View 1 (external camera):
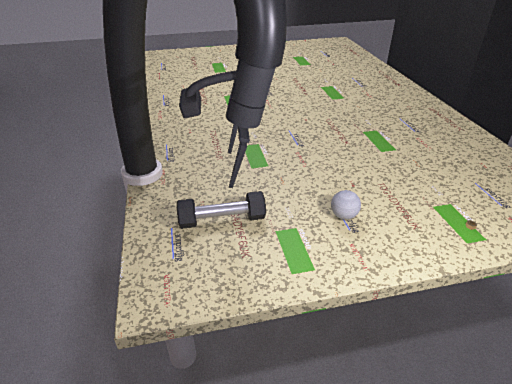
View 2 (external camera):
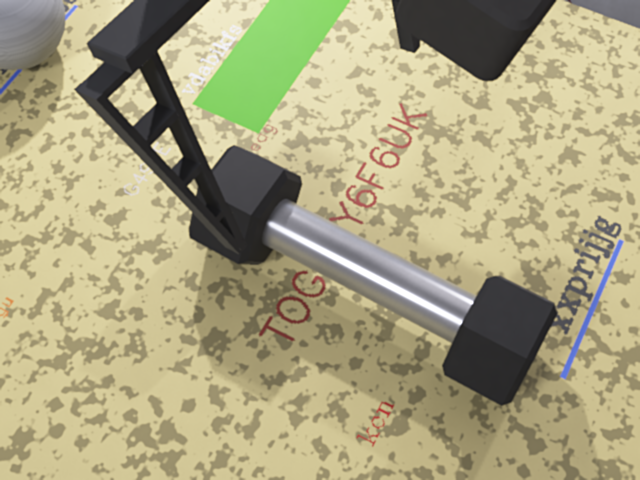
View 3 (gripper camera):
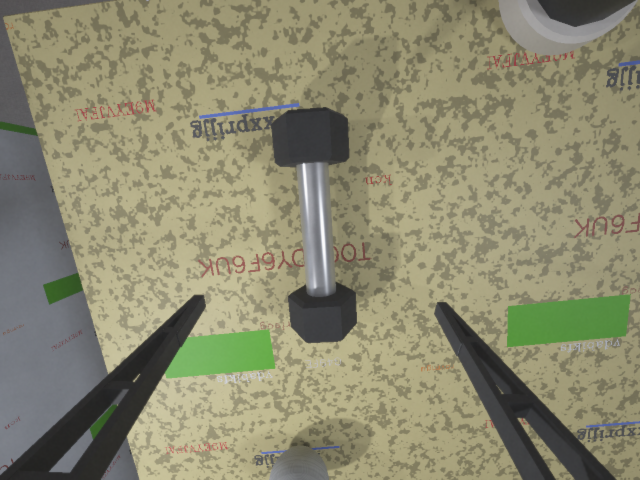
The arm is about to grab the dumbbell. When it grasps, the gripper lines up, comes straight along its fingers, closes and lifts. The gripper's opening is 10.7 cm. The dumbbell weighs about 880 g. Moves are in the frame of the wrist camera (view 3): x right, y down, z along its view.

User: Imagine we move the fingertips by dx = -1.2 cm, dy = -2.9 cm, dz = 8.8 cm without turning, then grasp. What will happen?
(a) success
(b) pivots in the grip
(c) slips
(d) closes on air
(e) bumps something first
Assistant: a

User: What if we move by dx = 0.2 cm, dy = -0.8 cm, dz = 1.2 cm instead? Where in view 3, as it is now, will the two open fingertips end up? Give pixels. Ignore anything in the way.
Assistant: (218, 279) and (428, 285)

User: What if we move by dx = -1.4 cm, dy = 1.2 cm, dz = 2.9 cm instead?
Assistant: (202, 310) and (388, 316)

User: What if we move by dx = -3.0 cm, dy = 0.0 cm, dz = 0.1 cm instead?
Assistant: (141, 300) and (369, 307)

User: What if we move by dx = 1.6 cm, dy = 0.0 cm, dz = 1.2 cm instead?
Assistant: (245, 295) and (455, 301)

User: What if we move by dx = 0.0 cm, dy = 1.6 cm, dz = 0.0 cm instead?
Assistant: (205, 335) and (435, 343)

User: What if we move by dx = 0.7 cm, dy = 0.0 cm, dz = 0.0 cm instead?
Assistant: (219, 300) and (449, 307)

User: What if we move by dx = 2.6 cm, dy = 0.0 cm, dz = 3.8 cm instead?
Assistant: (273, 286) and (450, 291)

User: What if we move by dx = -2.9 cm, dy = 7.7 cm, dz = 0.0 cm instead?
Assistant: (142, 467) and (372, 475)
